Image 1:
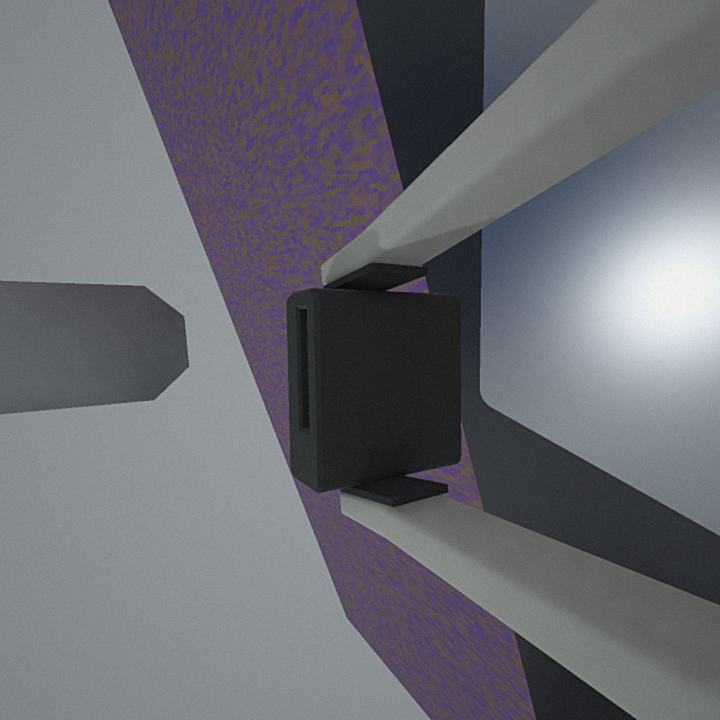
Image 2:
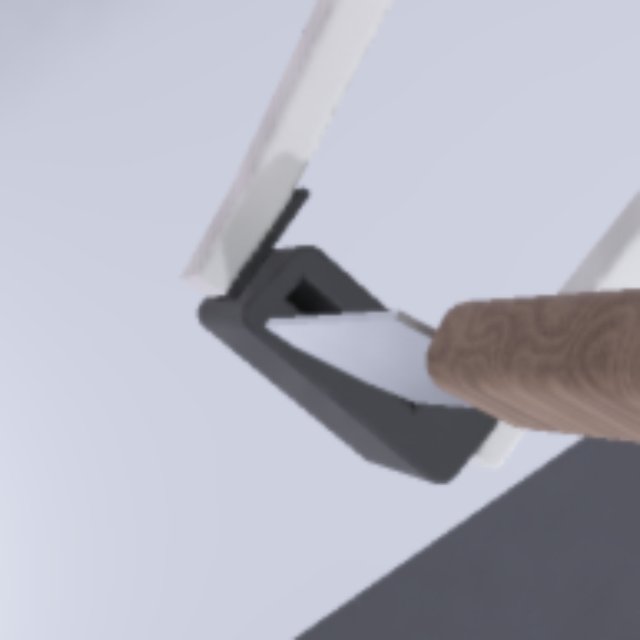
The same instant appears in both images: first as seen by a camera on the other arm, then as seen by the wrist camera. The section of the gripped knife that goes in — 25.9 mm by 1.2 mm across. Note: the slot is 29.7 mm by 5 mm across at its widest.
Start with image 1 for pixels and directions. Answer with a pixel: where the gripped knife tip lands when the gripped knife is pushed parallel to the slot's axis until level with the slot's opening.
(287, 339)

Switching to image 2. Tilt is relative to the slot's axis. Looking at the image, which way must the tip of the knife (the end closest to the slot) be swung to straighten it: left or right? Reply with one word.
right

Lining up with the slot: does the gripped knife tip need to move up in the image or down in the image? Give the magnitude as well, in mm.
up, 2.1 mm

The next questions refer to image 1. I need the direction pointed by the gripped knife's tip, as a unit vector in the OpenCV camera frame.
[0.84, -0.05, 0.55]

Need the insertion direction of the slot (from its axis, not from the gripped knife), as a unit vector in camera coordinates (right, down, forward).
[0.86, -0.04, 0.51]

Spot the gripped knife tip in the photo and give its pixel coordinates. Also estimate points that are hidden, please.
(186, 341)

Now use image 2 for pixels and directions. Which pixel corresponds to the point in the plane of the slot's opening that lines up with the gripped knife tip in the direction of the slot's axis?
(293, 356)

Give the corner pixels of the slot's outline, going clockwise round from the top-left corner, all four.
(305, 277), (432, 386), (414, 408), (285, 298)

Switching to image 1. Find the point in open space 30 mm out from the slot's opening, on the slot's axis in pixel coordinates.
(170, 377)

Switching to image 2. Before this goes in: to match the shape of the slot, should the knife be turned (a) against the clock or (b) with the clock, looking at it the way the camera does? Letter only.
b

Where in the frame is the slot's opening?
(360, 343)

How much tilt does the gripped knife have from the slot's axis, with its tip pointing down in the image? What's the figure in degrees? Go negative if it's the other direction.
+2

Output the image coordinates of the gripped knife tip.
(329, 361)

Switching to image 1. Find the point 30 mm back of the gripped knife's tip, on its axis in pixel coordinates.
(26, 345)

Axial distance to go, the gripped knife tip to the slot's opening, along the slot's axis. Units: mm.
24.9 mm

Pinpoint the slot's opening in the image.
(302, 369)

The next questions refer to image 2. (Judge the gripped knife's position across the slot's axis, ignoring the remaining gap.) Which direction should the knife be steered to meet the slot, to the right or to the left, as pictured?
It should be steered to the right.

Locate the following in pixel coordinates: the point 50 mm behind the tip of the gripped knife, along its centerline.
(437, 364)

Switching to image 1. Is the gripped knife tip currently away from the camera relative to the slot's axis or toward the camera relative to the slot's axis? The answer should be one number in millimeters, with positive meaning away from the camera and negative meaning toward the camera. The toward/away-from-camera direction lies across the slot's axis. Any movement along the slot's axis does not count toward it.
+8.8

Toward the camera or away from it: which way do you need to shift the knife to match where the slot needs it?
Toward
